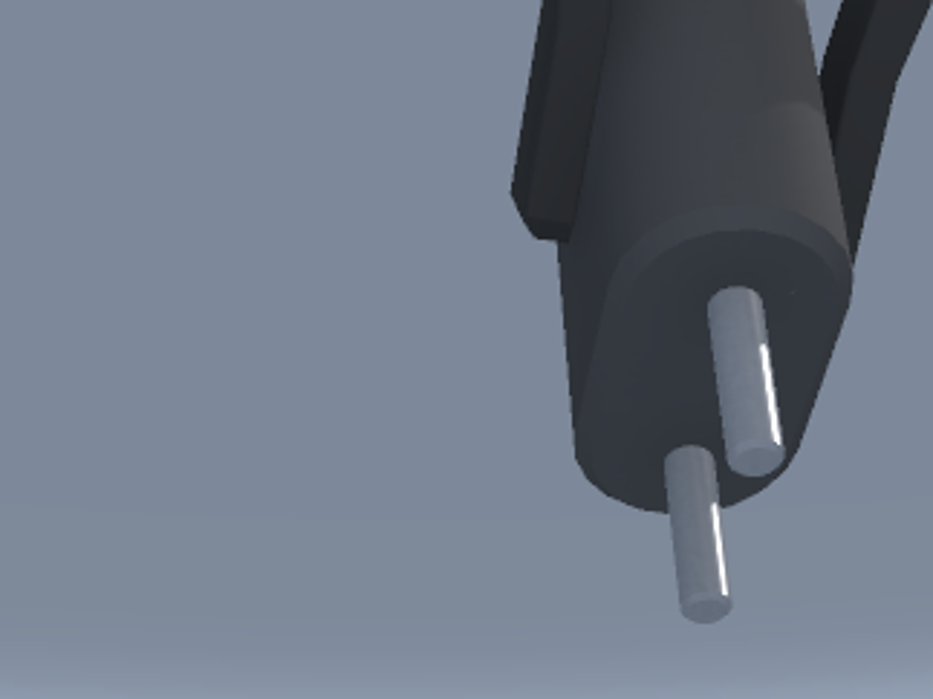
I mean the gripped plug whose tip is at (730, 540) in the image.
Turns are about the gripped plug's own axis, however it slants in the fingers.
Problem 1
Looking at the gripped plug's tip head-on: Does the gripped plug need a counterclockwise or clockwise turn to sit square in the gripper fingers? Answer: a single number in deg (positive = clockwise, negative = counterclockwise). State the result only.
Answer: 6

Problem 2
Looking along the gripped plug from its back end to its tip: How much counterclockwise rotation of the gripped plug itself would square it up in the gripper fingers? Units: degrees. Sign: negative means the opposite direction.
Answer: 6

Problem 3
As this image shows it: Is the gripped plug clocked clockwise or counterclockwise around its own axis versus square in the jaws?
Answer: Counterclockwise

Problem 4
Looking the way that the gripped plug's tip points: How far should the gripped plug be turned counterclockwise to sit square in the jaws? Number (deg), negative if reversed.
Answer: 6
